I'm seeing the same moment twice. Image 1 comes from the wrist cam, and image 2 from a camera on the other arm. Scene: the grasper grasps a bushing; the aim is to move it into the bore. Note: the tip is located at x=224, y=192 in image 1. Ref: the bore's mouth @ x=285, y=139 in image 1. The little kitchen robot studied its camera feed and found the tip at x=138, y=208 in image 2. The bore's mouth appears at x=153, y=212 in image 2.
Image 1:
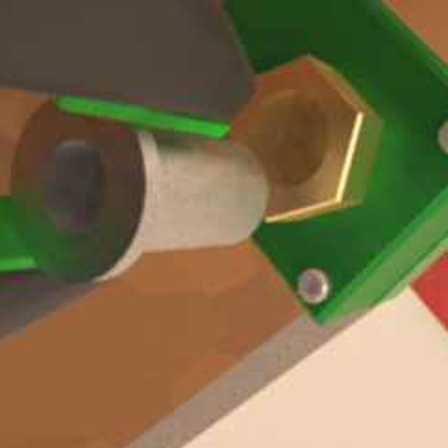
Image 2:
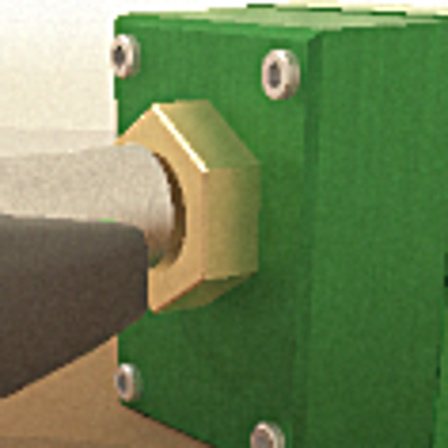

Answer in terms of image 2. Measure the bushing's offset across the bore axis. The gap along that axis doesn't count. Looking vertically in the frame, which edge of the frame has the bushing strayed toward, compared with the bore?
The top edge

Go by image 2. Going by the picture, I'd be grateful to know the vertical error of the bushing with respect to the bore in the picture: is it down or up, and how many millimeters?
Up, 0.8 mm

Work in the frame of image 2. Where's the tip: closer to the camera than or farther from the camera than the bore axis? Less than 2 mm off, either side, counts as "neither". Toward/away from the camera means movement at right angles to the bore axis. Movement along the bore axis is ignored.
Closer

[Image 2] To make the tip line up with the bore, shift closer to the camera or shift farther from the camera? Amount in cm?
Farther, 1.01 cm
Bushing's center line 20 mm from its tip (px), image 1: x=110, y=187
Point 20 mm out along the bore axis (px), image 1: x=197, y=120
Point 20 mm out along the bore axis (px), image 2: x=24, y=229
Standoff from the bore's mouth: 0.87 cm
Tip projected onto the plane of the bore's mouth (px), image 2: x=194, y=201
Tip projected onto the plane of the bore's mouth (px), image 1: x=259, y=194
